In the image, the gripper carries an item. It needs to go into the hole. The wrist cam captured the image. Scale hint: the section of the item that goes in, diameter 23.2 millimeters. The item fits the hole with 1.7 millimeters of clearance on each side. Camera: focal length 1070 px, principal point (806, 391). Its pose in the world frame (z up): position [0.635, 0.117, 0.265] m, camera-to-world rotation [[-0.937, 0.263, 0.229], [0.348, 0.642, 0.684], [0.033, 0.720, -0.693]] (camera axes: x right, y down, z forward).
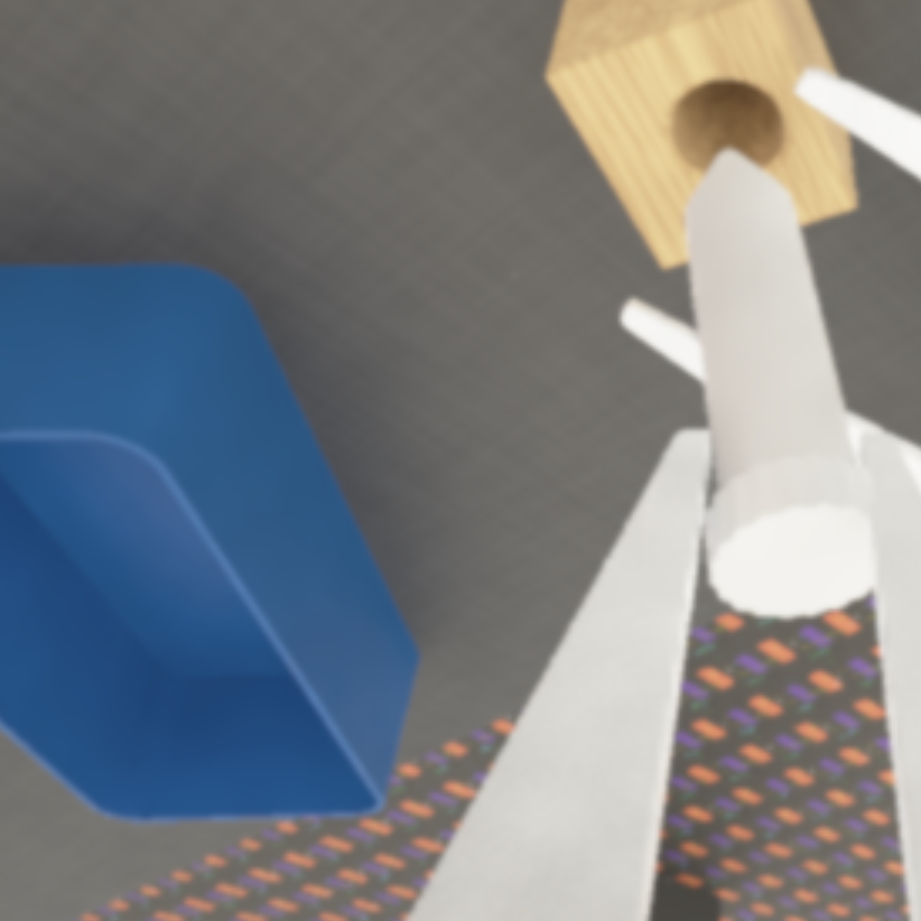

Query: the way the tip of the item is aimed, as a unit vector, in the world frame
[0.11, -0.04, -0.99]

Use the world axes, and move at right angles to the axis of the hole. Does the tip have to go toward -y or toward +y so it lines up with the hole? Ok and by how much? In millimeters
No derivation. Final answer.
0.4 mm +y

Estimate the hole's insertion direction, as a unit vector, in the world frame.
[0.00, 0.00, -1.00]

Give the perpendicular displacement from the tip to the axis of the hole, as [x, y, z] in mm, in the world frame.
[0.7, 0.4, 0.0]

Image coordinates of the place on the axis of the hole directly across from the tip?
(726, 163)

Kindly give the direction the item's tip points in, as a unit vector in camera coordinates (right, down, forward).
[-0.16, -0.71, 0.68]

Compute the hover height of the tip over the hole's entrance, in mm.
11.7

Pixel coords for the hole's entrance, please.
(727, 134)

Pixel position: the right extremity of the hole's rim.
(785, 137)

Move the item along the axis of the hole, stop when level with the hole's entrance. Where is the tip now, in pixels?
(729, 132)

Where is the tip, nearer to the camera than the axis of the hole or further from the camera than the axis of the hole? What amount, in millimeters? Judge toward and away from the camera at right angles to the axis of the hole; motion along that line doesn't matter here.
0.7 mm nearer

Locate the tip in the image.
(729, 161)

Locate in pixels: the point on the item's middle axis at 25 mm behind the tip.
(741, 229)
